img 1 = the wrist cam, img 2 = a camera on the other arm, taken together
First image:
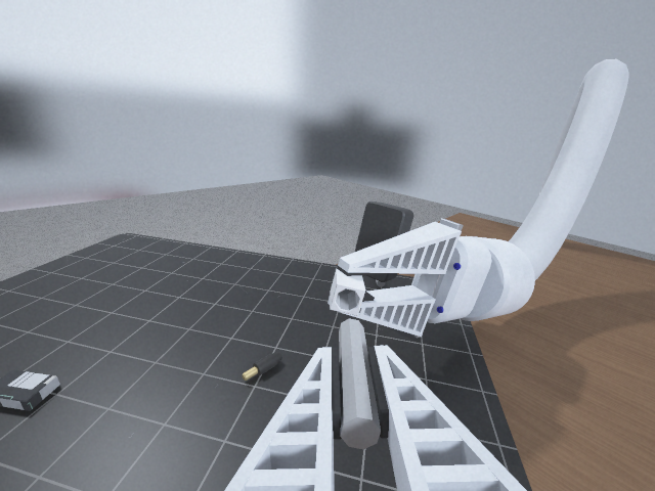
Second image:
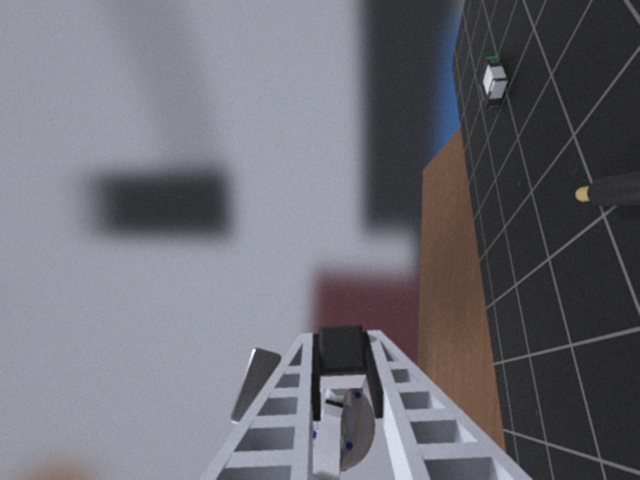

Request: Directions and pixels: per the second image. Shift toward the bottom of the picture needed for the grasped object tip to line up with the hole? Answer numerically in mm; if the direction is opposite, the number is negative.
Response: -1
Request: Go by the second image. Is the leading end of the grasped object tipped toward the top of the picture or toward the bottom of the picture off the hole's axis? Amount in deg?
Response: down, 1°
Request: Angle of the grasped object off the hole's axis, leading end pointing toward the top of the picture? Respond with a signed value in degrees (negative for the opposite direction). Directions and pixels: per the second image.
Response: -1
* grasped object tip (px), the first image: (351, 329)
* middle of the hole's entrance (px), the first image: (347, 300)
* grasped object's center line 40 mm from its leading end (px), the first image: (357, 404)
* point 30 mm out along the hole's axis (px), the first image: (350, 333)
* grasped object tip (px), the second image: (339, 383)
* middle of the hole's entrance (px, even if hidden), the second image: (340, 368)
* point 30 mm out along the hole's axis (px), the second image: (338, 384)
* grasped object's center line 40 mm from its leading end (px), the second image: (337, 397)
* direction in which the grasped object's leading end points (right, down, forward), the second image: [-0.03, -0.60, -0.80]
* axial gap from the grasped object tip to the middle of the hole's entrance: 27 mm
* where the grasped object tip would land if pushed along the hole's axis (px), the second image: (340, 369)
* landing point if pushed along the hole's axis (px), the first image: (348, 300)
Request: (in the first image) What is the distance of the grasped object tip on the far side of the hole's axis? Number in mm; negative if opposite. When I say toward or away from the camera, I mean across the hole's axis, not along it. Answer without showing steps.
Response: 0
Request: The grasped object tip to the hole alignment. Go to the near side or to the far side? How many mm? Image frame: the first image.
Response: 0 mm
